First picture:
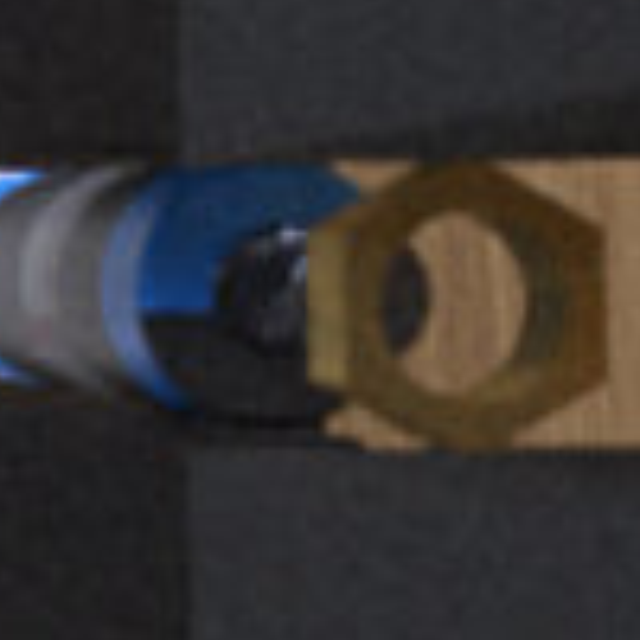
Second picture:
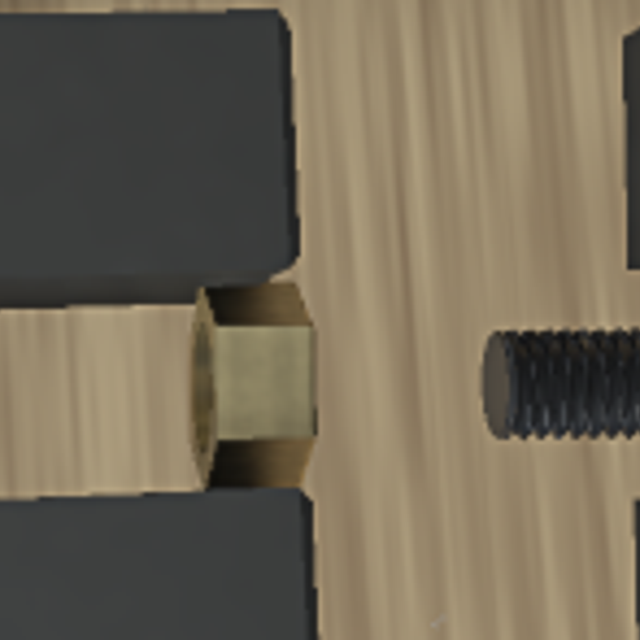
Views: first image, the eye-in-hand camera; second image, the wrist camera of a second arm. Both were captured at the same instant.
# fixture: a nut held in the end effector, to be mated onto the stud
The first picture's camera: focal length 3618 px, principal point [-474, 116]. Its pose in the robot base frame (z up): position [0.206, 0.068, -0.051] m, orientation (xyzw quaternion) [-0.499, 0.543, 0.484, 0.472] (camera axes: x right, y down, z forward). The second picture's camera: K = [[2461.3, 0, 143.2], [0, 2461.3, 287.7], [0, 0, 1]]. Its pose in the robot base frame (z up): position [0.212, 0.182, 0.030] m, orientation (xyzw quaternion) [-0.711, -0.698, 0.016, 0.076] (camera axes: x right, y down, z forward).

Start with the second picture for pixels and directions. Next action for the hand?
It's lined up and straight, so slide it straight on.
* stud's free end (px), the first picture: [363, 297]
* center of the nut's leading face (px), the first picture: [433, 302]
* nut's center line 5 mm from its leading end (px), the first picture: [474, 306]
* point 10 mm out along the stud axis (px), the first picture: [437, 301]
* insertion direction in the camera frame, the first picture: [-0.05, 0.03, 1.00]
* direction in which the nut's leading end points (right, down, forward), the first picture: [-0.05, 0.03, 1.00]
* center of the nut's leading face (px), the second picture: [299, 386]
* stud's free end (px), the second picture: [494, 384]
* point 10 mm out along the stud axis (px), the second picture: [307, 387]
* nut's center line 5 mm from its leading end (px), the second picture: [204, 387]
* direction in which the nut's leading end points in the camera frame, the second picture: [0.99, 0.00, 0.12]
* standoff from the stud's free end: 10.5 mm
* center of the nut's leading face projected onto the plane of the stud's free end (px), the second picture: [496, 384]
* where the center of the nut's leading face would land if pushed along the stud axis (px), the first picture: [356, 297]
